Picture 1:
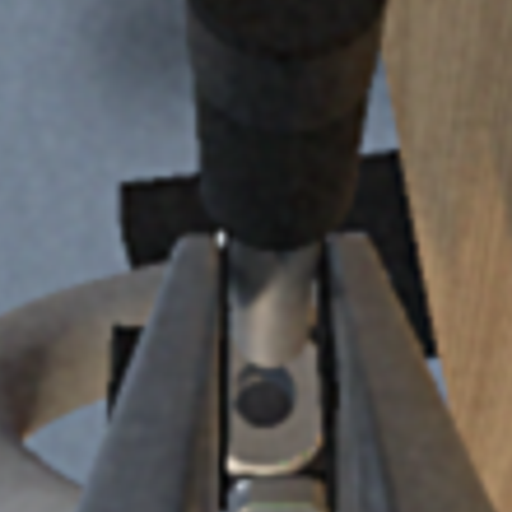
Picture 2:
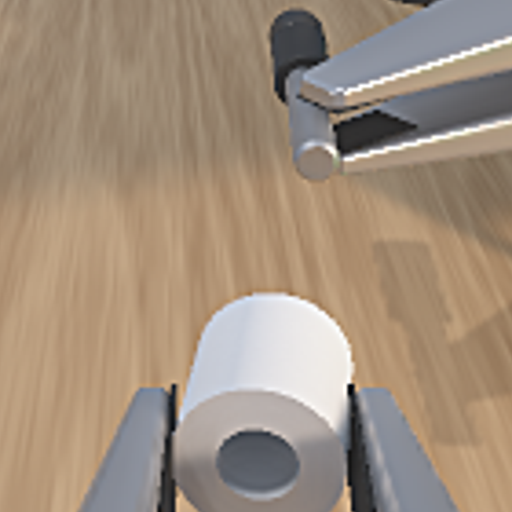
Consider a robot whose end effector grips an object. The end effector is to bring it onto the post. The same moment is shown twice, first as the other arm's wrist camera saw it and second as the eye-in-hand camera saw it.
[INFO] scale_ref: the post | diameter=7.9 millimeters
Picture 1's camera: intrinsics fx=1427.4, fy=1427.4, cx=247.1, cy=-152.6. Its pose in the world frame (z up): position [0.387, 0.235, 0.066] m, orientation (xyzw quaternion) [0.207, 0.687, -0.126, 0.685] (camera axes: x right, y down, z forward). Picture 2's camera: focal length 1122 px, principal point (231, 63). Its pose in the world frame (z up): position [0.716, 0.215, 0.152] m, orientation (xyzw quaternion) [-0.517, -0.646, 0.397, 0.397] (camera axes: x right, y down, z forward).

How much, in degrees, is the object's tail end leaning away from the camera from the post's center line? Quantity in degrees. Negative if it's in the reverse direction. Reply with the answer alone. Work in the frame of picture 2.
-1
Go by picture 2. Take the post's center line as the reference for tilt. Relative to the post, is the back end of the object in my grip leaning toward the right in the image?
No
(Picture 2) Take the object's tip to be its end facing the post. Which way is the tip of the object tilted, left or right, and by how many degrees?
Right, 7 degrees
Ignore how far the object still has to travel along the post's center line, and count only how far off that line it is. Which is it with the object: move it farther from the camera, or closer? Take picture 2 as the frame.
Move it farther from the camera, 1 mm.
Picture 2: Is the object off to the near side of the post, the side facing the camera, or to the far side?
near
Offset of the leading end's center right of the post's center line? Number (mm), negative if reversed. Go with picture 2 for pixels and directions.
-9
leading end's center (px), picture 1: (264, 393)
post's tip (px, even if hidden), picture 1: (270, 330)
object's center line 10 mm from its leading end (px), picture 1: (263, 403)
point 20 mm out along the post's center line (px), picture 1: (268, 383)
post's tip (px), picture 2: (316, 163)
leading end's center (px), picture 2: (274, 360)
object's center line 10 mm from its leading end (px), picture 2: (266, 409)
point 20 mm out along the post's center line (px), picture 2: (324, 216)
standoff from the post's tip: 59 mm
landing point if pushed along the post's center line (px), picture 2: (264, 163)
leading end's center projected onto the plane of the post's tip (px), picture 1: (269, 244)
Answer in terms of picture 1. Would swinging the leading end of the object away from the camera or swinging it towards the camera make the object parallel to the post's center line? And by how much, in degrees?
7° away
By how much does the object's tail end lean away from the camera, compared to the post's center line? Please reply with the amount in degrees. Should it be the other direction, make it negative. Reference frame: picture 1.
+7
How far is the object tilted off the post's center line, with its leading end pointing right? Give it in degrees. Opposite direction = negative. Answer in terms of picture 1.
0
